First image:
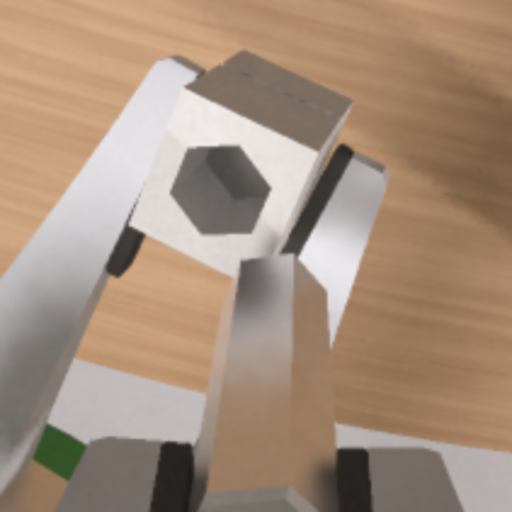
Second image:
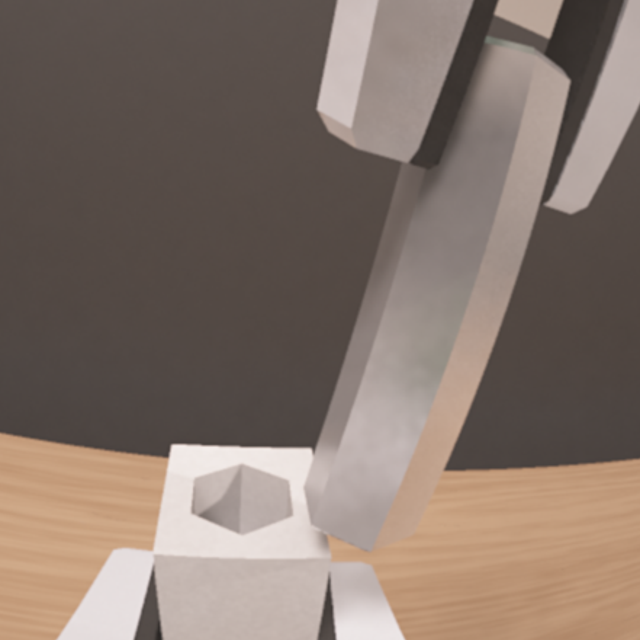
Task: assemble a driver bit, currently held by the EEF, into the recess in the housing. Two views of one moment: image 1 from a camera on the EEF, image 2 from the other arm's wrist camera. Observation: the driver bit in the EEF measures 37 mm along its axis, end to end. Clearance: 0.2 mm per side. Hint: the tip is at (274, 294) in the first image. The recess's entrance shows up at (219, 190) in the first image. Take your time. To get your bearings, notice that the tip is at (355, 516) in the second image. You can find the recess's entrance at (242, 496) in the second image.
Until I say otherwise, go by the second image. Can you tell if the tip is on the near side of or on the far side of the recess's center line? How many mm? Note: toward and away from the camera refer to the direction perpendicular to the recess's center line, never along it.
5 mm to the near side

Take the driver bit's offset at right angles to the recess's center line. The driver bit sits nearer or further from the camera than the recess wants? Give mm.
Nearer, 5 mm.

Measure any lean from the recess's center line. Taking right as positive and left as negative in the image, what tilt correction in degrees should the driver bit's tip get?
10°

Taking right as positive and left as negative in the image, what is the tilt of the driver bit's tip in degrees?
-10°

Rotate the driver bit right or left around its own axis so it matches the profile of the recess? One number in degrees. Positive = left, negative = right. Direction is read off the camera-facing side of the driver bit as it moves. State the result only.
+1

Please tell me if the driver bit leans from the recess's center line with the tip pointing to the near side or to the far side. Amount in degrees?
5° to the near side

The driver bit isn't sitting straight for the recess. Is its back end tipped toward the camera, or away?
Away

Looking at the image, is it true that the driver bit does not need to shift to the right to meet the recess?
Yes

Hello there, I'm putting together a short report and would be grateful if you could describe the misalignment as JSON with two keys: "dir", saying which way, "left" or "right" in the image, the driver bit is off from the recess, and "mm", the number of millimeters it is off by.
{"dir": "right", "mm": 10}

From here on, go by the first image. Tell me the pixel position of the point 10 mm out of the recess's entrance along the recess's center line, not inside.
(187, 224)

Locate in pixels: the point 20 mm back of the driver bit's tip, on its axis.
(268, 406)

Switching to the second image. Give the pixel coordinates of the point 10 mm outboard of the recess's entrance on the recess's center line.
(245, 405)

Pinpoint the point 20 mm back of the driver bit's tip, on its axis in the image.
(438, 288)

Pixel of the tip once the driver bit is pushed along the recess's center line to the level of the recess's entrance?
(350, 541)

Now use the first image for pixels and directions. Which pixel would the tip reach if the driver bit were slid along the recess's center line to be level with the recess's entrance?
(281, 282)

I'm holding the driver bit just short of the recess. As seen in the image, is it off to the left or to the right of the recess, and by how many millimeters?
To the right, 6 mm

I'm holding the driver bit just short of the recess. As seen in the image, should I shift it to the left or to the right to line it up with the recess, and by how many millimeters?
To the left, 6 mm
